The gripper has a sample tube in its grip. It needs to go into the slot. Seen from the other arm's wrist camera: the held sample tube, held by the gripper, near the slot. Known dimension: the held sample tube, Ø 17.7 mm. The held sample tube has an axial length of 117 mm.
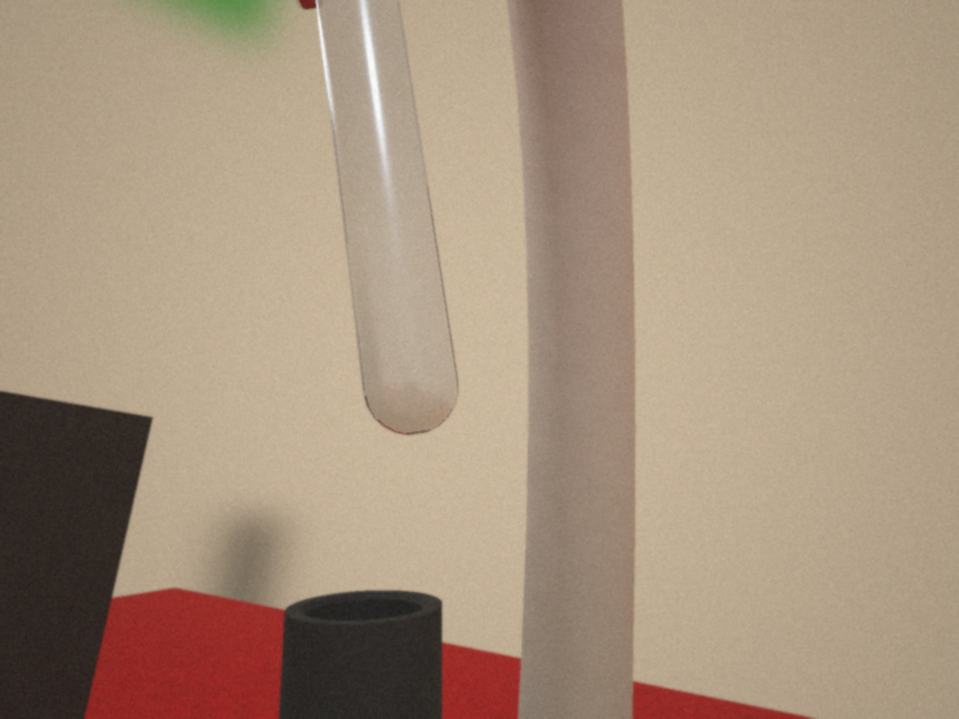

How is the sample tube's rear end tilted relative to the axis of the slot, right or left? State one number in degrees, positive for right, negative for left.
-8

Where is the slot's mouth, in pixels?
(365, 604)

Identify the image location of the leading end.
(417, 433)

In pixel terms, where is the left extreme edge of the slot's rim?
(306, 607)

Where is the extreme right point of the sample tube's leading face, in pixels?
(427, 432)

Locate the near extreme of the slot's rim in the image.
(362, 618)

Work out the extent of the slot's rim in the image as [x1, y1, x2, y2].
[305, 593, 423, 618]

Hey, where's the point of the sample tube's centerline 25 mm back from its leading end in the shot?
(399, 303)

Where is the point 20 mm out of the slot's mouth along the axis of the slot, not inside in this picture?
(368, 483)

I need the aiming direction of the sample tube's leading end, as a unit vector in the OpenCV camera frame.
[0.16, 0.97, -0.20]

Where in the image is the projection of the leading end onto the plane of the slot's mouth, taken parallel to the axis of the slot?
(416, 603)
